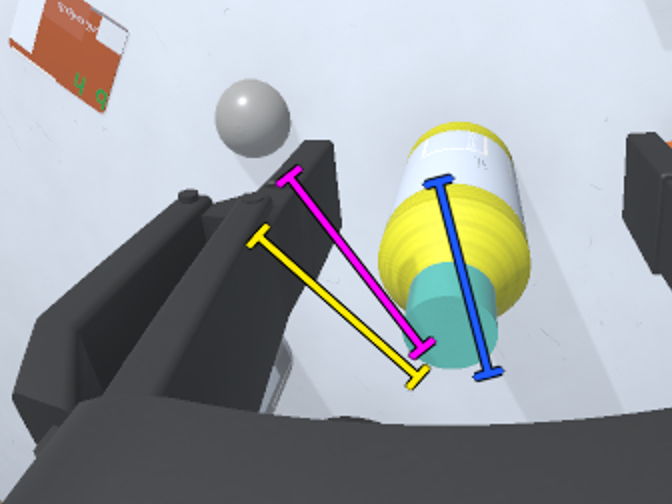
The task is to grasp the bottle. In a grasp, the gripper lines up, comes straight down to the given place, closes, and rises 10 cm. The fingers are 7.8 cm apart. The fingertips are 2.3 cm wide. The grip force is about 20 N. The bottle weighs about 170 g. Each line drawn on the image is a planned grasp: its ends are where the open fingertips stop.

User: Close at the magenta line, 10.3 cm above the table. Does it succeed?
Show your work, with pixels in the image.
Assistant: Open fingertips: (289, 176) and (422, 348)
Way in: clear.
The fingers overlap it by 2.9 cm from their tips.
They meet a corner or a slope.
That's too steep for friction to hold.
Answer: No
